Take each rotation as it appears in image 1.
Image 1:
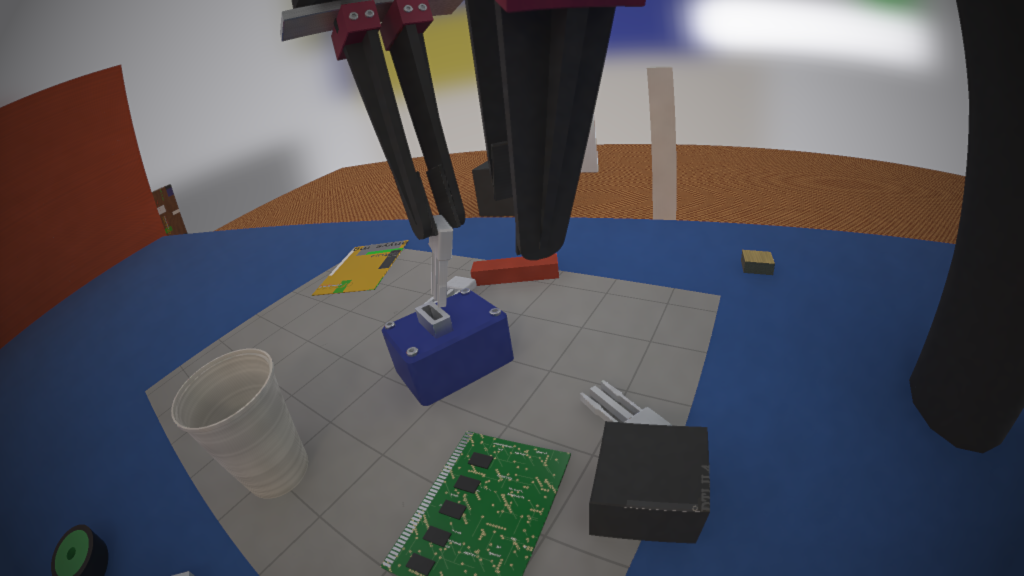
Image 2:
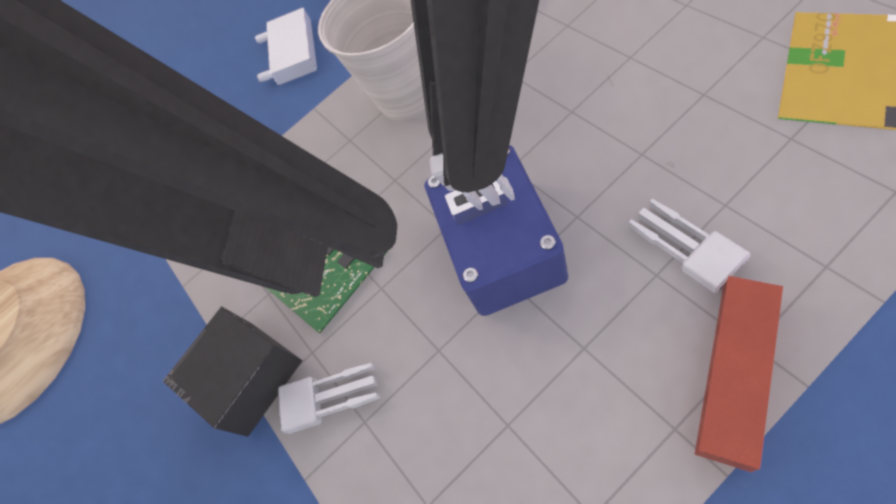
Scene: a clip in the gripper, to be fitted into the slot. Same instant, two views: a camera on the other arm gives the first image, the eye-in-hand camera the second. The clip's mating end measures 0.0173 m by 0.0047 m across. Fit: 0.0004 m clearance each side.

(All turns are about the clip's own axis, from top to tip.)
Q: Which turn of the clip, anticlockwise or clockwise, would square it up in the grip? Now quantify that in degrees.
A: Anticlockwise, 12°
